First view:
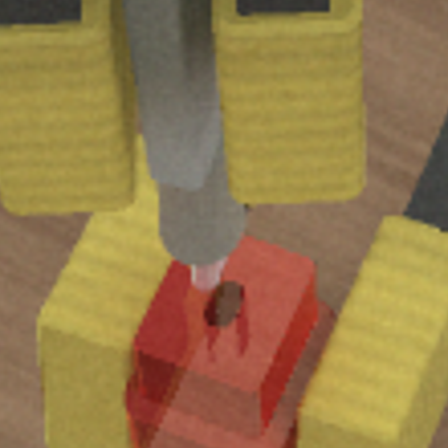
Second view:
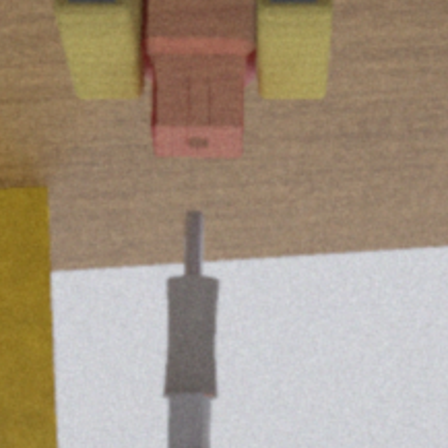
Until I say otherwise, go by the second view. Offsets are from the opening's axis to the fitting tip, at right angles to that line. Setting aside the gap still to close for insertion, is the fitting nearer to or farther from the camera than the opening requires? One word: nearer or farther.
farther
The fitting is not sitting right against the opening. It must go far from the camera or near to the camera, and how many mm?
Near to the camera, by 1 mm.
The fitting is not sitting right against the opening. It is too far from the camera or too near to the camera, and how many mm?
Too far from the camera, by 1 mm.
